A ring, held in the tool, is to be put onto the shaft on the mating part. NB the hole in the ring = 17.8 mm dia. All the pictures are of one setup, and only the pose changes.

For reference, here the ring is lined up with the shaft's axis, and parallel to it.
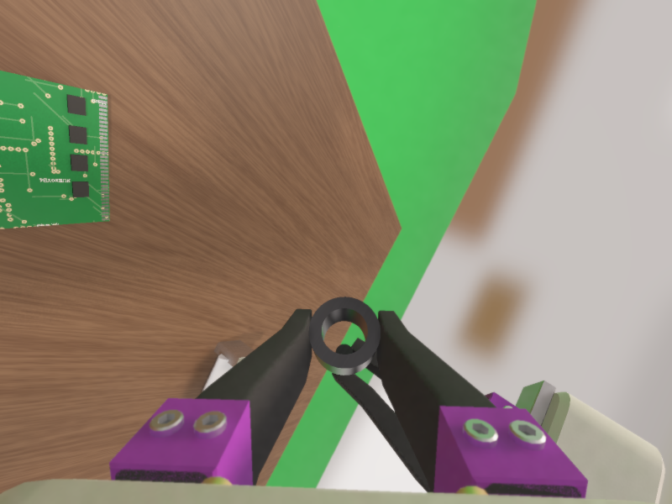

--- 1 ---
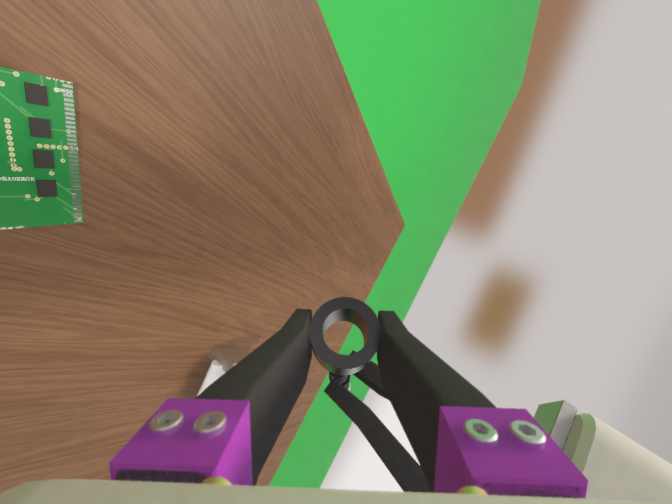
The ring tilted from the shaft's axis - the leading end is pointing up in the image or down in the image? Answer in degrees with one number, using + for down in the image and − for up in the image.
0

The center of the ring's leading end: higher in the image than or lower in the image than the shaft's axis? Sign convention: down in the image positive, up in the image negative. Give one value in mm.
-9.4

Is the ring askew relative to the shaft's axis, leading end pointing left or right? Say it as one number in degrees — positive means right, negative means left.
-4
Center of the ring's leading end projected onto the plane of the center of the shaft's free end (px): (343, 346)
